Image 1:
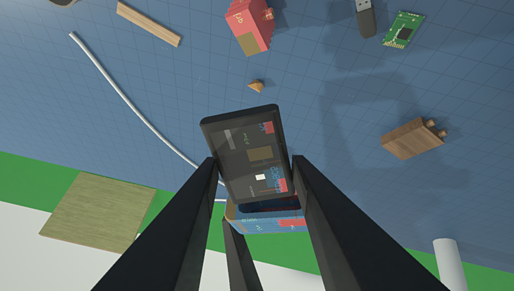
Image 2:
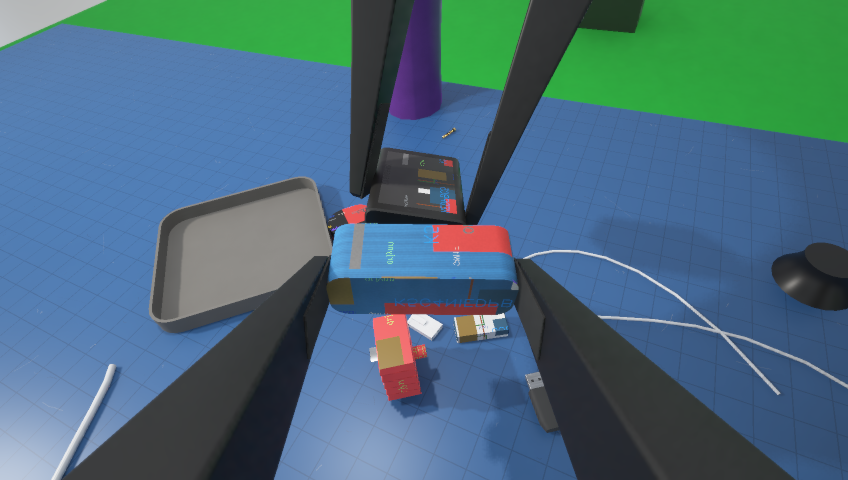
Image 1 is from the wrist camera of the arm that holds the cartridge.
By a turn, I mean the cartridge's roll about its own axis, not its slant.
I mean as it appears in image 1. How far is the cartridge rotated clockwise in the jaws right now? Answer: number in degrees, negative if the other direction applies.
2
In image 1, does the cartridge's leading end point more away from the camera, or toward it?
Away
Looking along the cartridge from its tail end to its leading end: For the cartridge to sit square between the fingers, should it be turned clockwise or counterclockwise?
Counterclockwise
